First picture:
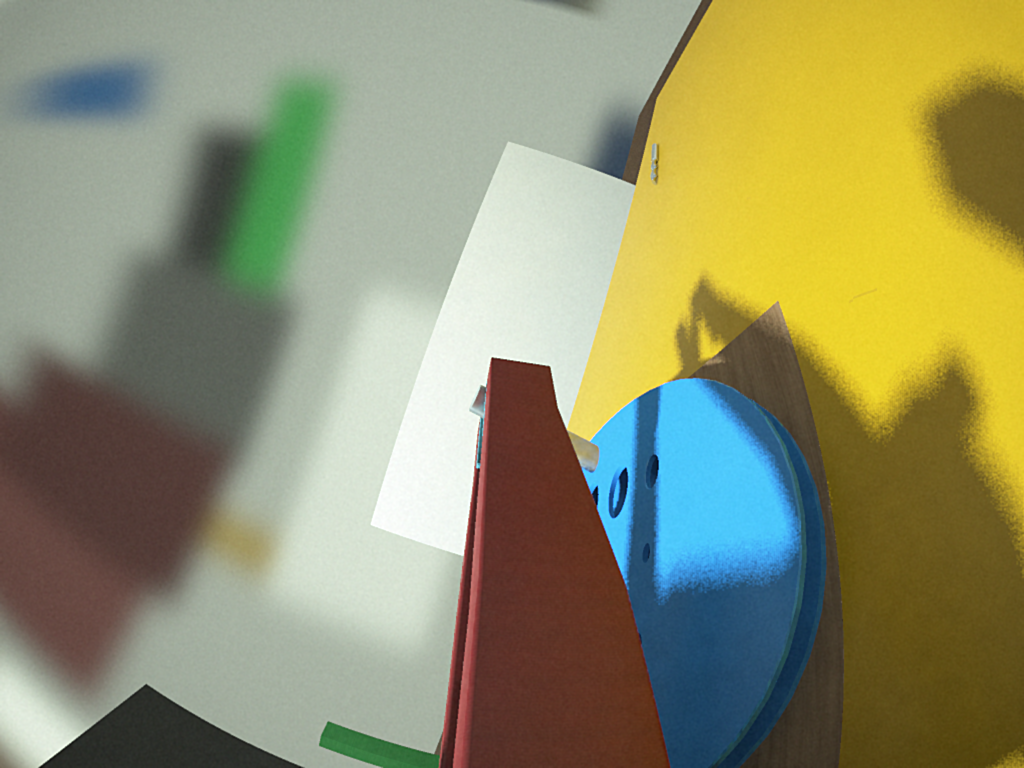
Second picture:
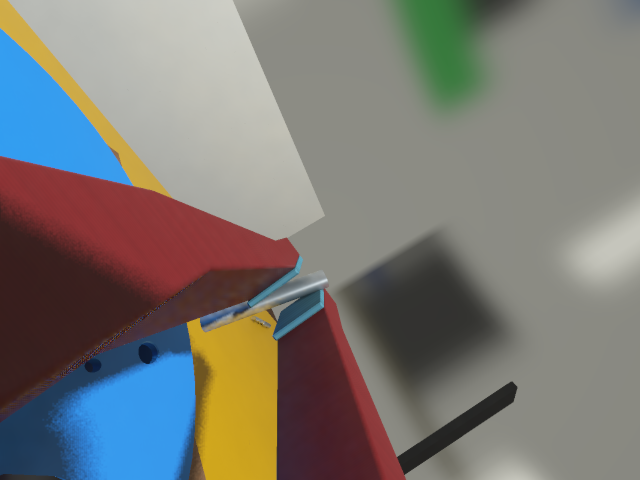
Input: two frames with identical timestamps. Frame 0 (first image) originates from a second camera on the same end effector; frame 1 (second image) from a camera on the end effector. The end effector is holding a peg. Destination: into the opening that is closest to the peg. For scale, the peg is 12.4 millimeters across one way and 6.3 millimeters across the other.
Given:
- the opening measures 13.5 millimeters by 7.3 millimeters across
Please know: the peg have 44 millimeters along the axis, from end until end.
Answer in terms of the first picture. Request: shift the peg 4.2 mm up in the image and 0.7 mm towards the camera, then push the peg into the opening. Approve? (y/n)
No. Tilt the peg's back end 3 degrees down in the image and 3 degrees towards the camera, pivoting on its tip. Twist it 17 degrees clockwise, as seen from its back end. Then make that move, and slide it straight in.
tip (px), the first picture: (594, 458)
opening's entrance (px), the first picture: (651, 470)
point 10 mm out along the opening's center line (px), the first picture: (628, 460)
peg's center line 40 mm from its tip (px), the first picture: (485, 402)
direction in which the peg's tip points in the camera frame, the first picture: [0.87, 0.47, 0.15]
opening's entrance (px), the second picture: (149, 352)
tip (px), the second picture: (204, 322)
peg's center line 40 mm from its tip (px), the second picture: (315, 281)
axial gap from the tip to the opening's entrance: 21.7 mm
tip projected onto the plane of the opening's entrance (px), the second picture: (142, 344)
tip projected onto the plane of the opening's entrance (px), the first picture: (645, 481)
